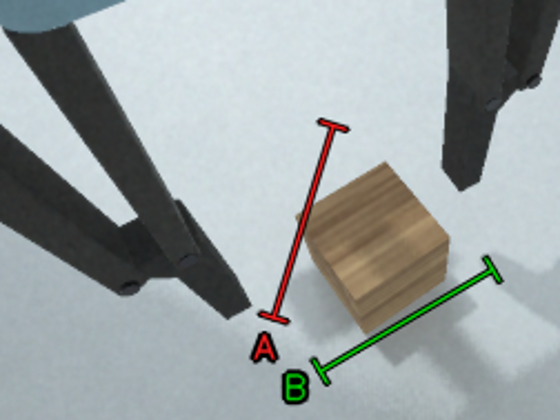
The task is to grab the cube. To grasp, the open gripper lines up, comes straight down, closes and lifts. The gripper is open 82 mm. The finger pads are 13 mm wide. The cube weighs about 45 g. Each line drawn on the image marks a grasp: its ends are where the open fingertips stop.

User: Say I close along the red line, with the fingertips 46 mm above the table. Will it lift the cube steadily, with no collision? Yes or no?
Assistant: No
